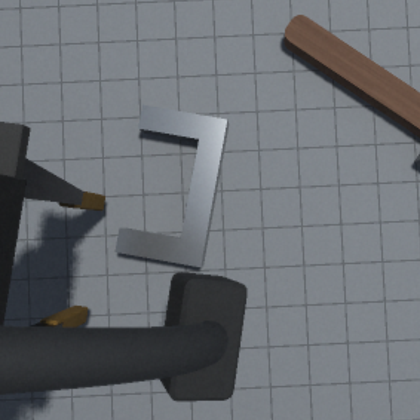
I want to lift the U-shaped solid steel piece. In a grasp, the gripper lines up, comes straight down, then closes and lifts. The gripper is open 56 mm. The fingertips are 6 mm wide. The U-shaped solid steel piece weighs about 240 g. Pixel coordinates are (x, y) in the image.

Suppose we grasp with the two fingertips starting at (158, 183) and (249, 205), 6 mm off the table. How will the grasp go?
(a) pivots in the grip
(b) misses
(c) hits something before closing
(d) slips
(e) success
e
